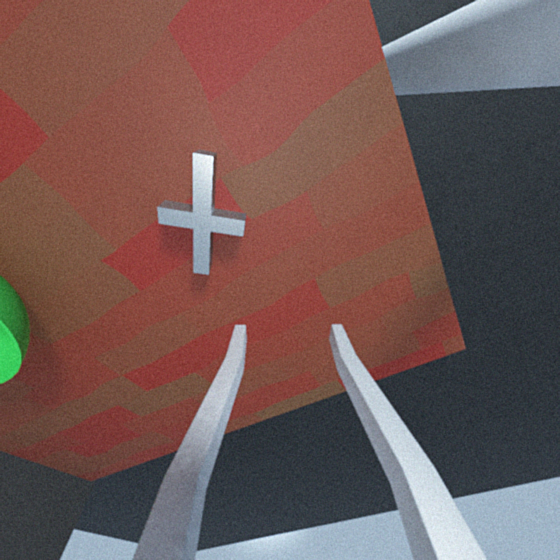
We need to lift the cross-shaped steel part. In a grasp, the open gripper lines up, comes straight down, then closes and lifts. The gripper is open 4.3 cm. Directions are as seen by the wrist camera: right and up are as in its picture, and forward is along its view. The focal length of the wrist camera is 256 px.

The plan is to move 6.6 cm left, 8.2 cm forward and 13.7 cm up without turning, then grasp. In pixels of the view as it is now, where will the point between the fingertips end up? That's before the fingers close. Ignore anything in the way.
(205, 146)

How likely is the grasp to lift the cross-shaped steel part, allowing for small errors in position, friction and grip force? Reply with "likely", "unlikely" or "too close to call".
too close to call

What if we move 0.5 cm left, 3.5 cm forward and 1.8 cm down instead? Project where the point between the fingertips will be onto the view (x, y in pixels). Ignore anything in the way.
(279, 348)

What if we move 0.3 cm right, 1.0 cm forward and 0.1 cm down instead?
(293, 330)
